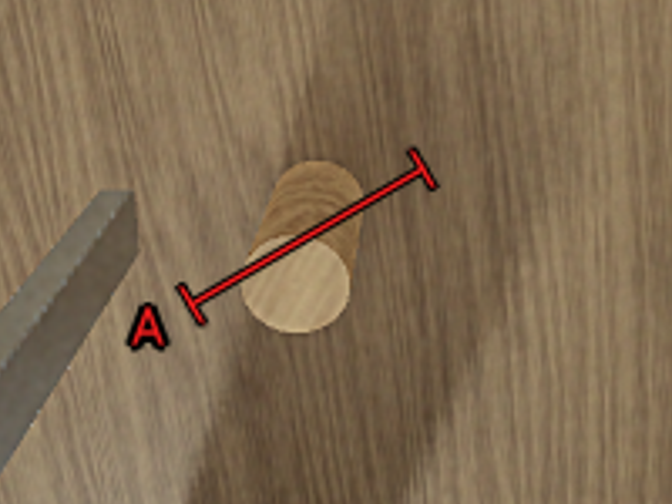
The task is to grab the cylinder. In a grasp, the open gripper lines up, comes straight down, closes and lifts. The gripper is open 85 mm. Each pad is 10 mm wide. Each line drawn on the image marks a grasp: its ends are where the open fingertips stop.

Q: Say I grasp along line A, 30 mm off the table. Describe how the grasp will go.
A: It's held firmly, and lifts cleanly.
